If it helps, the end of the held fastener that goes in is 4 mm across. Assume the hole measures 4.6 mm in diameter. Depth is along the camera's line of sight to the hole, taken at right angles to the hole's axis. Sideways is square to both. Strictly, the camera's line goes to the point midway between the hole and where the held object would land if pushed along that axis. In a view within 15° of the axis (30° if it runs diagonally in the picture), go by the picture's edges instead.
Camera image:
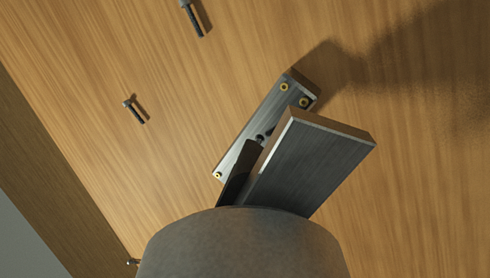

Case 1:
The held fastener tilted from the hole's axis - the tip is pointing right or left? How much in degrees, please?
Unclear from this view: probably between 38 degrees left and 28 degrees right. I'd look again from closer, or from another side.

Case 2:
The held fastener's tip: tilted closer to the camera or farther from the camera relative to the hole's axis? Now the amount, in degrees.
Hard to tell from this view: somewhere between 23 degrees closer and 43 degrees farther. I'd look again from closer, or from another side.
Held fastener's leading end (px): (258, 141)
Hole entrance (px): (259, 138)
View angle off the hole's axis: 34 degrees
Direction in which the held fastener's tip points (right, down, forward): [0.40, -0.43, 0.81]
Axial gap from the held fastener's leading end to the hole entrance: 3.9 mm
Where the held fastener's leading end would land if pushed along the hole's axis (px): (261, 138)
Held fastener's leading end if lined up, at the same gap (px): (257, 141)
